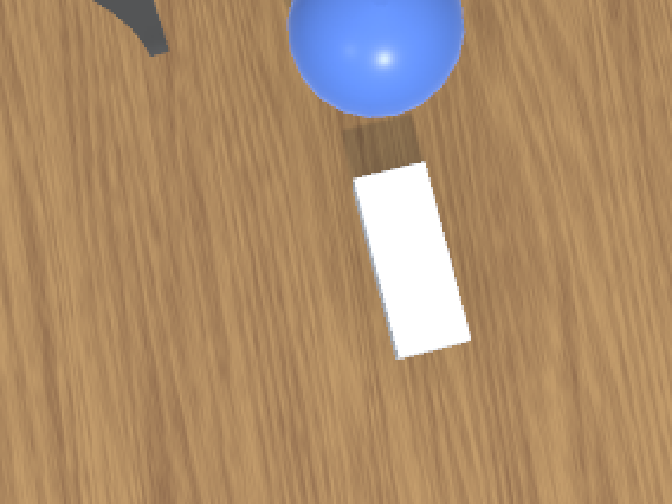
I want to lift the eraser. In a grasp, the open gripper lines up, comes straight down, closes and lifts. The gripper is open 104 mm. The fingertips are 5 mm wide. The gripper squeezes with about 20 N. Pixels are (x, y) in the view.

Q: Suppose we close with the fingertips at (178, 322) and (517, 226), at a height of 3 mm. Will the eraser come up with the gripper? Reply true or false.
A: true
